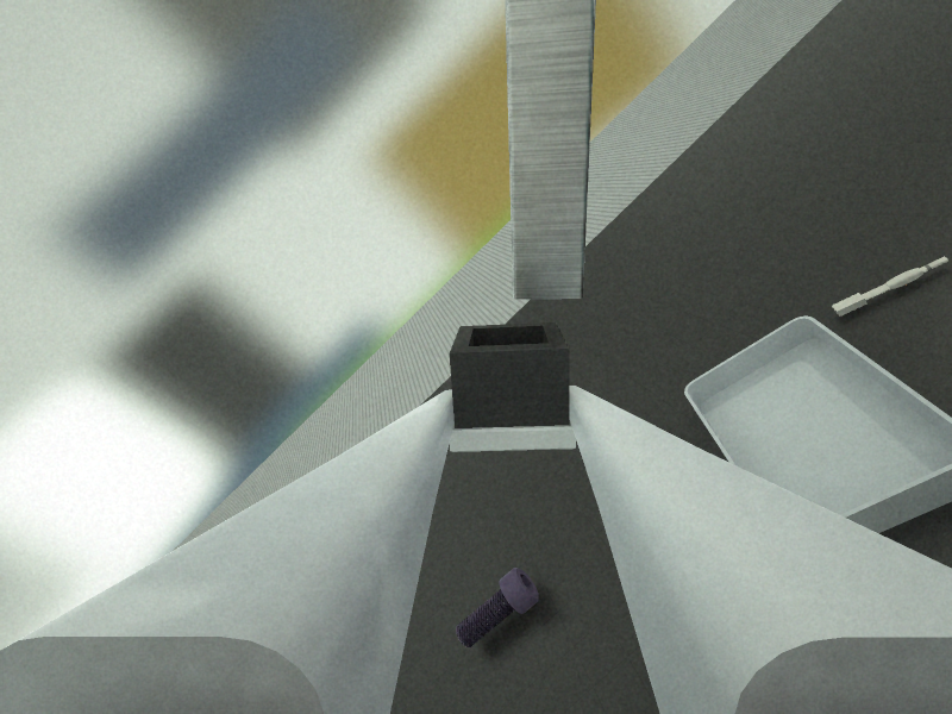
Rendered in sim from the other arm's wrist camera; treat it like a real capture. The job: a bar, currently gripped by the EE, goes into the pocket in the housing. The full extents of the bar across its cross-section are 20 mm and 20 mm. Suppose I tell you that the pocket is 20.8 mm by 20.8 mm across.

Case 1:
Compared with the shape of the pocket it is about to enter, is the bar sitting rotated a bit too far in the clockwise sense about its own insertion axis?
Yes
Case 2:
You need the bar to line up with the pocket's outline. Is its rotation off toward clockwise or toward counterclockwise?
It's off toward clockwise.
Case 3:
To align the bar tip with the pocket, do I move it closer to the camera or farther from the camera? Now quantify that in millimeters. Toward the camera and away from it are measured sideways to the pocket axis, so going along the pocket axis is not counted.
17 mm closer
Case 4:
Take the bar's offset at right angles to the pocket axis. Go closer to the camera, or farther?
Closer.
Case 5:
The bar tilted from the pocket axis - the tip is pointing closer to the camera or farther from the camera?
Farther
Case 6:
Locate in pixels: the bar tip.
[547, 287]
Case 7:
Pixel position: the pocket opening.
[508, 335]
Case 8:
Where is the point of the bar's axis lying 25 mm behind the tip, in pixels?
[548, 202]
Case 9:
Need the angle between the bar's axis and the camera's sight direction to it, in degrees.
71
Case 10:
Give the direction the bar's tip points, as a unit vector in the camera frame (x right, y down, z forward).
[0.06, 0.89, 0.46]
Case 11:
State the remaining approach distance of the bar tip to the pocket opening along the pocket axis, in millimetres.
11 mm
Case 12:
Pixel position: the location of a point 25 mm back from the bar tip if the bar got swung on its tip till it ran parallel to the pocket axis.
[546, 200]
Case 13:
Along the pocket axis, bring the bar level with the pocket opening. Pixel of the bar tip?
[548, 321]
